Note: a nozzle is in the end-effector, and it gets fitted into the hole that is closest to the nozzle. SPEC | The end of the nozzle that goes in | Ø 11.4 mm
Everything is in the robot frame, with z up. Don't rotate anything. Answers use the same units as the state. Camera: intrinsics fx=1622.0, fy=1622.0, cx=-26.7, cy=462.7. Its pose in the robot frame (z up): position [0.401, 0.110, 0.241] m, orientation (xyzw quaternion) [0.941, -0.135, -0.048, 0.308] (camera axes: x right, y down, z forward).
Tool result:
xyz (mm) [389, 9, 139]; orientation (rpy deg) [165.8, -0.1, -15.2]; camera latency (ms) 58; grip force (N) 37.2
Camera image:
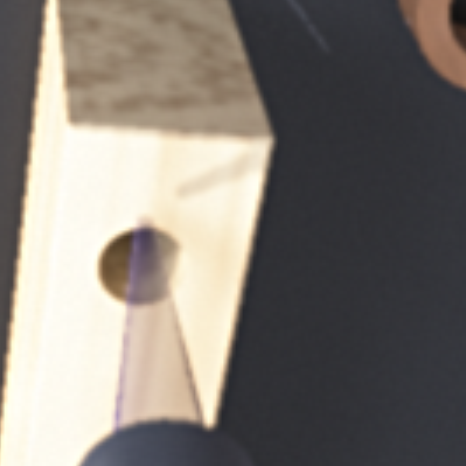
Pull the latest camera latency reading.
58 ms
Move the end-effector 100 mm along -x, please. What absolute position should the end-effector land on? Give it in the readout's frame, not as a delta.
[289, 9, 139]
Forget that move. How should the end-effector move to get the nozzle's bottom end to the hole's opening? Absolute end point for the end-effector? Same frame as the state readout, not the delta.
[387, 1, 136]
